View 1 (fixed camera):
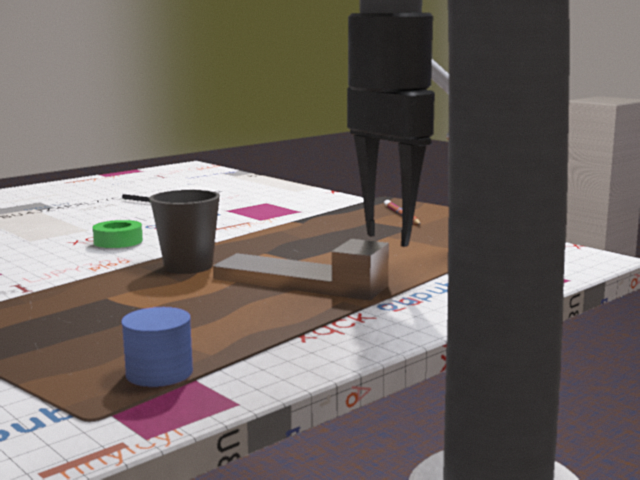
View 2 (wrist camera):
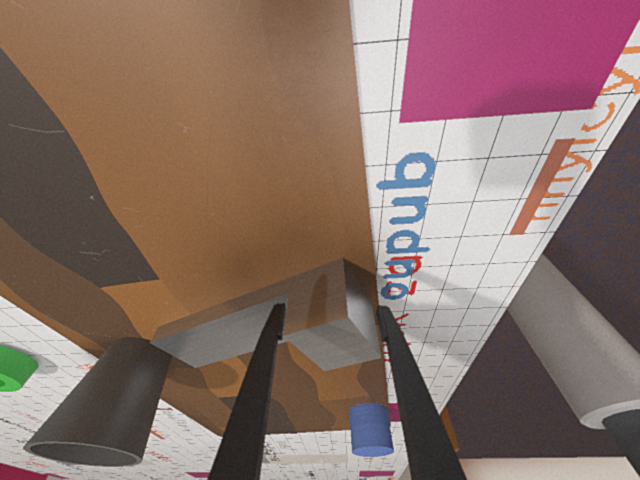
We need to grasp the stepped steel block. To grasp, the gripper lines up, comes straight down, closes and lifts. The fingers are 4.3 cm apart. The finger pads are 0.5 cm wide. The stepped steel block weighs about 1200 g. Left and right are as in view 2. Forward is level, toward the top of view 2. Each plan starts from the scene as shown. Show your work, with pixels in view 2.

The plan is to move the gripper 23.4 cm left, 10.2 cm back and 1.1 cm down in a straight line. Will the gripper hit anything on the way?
Path of the gripper's tip: (331, 307) to (19, 375)
Height above the table: 4.0 cm to 3.0 cm
After 1.3 cm, a finger hits the stepped steel block at (350, 319).
Answer: Yes.

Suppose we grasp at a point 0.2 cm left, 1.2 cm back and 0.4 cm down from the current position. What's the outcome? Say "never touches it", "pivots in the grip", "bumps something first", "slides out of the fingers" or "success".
Open fingertips: (284, 314) and (368, 316)
Their height above the table: 3.7 cm
Way in: clear.
The fingers overlap it by 0.5 cm from their tips.
They meet a corner or a slope.
That's too steep for friction to hold.
Answer: slides out of the fingers
